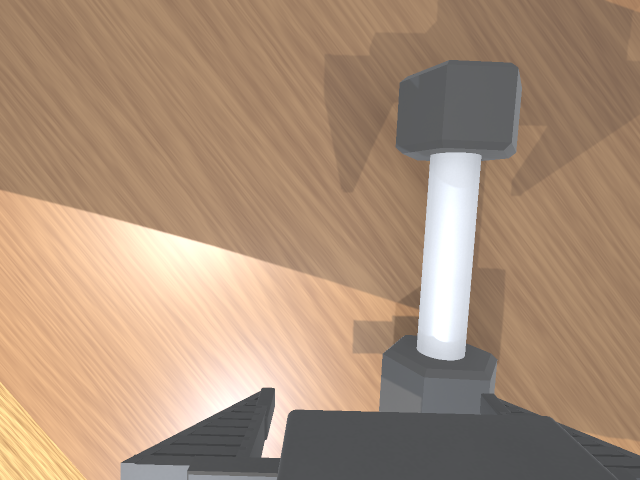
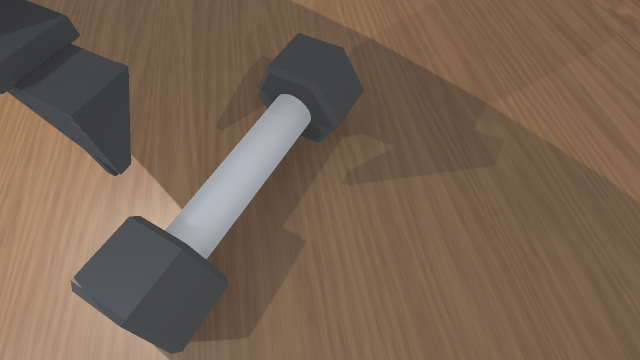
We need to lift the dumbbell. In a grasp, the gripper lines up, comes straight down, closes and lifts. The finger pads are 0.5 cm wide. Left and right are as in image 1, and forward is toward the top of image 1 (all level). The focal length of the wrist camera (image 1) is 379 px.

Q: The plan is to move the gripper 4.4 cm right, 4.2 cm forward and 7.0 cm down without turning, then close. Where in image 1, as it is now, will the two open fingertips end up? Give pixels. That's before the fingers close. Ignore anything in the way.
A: (373, 255) and (511, 259)

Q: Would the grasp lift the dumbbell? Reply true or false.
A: true
